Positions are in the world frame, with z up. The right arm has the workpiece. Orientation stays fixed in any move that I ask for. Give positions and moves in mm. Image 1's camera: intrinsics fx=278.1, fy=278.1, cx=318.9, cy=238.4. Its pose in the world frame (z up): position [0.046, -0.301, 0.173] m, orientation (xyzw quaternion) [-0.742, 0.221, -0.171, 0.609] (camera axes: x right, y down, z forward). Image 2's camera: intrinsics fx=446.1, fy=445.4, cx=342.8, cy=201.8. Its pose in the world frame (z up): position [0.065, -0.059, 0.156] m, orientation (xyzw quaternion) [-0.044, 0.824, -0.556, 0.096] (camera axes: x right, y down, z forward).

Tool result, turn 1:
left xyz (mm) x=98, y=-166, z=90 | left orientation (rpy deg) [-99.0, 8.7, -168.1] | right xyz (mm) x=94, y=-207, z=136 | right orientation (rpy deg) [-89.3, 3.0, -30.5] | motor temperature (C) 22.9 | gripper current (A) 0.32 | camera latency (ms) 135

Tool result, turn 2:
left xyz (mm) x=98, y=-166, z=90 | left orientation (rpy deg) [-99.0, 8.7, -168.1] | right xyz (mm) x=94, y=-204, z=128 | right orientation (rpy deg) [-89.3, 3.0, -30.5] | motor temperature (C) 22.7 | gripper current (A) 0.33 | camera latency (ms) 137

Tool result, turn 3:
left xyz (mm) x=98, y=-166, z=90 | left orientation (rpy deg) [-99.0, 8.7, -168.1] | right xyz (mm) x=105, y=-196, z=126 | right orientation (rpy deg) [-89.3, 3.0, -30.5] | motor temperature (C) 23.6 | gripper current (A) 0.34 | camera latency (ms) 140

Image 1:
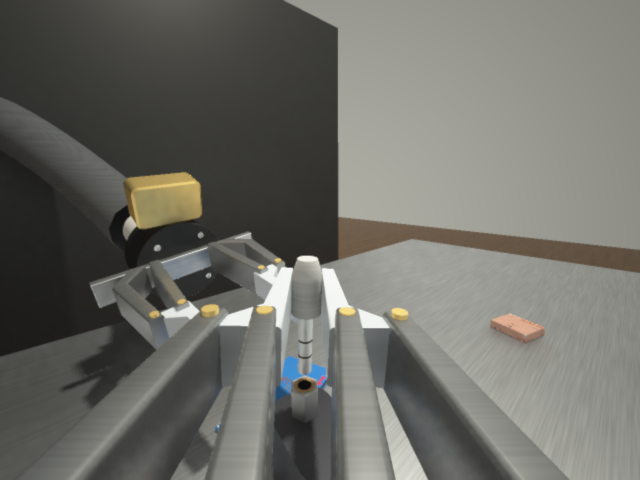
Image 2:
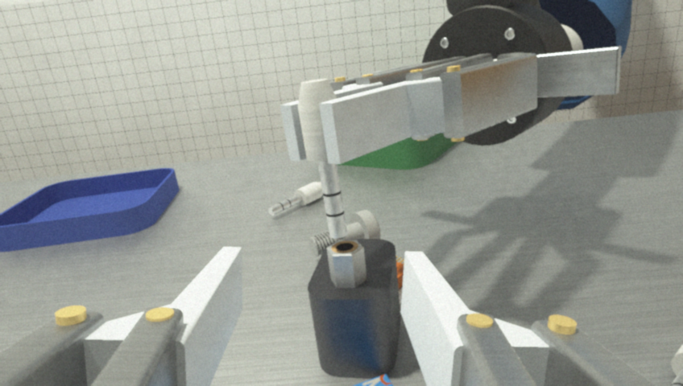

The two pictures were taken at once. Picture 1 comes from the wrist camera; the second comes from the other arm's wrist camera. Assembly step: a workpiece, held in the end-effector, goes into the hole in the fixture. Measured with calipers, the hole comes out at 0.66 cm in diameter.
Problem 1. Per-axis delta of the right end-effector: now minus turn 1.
x=11, y=11, z=-10
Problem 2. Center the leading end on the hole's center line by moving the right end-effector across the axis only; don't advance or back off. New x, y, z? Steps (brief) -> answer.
Now at x=105, y=-196, z=126
Move by x=-1, y=-2, z=0
x: 105 - 1 = 104
y: -196 - 2 = -198
z: 126 + 0 = 126
So: x=104, y=-198, z=126
